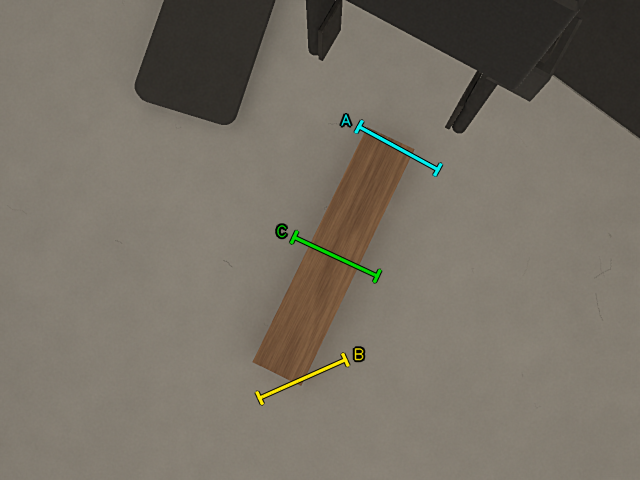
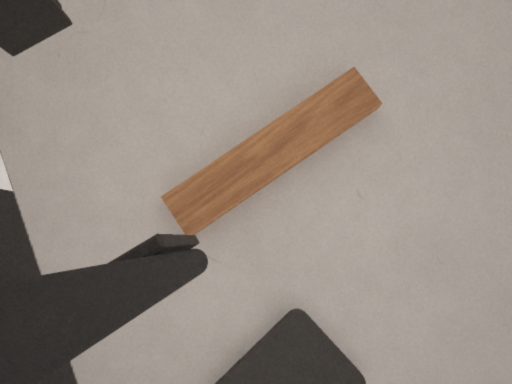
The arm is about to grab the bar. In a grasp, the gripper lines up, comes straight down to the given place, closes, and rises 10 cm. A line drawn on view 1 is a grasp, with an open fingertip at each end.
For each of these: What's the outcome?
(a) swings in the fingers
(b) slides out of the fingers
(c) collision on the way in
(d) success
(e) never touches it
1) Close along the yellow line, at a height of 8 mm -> b
